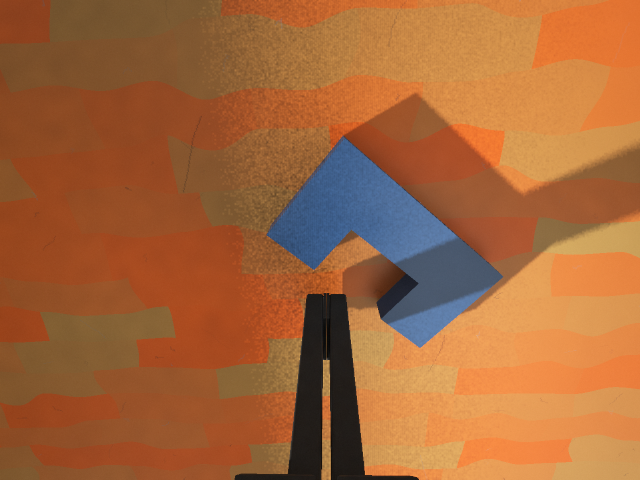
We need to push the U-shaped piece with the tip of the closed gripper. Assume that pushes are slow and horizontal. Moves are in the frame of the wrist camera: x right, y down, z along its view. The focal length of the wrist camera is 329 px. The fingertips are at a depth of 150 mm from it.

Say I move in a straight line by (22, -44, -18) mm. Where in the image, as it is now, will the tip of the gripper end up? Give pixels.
(382, 212)

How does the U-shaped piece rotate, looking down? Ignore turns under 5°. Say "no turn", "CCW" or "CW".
CW

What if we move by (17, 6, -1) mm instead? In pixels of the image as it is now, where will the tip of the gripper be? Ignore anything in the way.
(363, 326)
